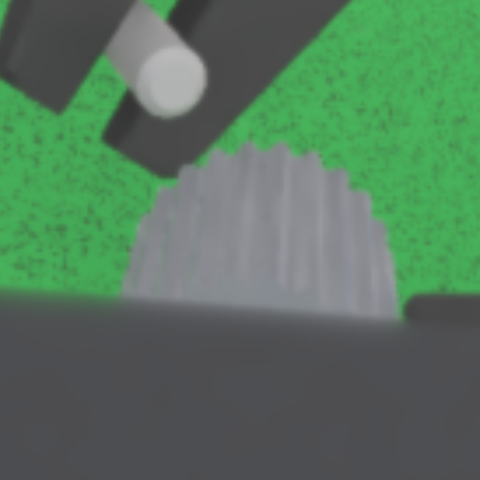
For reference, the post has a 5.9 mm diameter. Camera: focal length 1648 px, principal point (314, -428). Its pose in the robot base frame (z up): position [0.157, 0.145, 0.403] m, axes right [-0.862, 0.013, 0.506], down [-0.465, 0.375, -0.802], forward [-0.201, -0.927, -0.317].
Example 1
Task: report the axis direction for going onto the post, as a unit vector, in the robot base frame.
[0.14, -0.88, -0.45]
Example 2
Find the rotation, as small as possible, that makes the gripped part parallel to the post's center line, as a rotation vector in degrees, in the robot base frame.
[9, -8, 18]
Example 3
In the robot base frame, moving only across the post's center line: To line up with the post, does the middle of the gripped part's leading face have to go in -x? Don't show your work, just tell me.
No
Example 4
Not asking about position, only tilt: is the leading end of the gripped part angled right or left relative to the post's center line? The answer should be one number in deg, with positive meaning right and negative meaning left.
21
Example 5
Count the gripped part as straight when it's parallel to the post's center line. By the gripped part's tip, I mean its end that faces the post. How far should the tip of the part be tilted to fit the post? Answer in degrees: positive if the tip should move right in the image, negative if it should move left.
-21°
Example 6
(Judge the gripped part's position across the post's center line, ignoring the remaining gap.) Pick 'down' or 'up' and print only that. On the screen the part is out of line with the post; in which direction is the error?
down
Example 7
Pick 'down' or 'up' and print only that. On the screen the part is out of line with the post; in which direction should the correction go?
up
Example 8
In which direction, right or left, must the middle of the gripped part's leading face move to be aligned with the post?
Right
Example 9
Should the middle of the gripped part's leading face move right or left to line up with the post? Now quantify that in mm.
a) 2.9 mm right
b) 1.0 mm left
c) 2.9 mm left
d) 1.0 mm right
d
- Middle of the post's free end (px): (174, 85)
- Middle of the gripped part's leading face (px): (261, 271)
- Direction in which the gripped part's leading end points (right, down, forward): [0.01, -0.01, 1.00]
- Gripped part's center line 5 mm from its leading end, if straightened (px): (286, 304)
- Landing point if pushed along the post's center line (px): (163, 143)
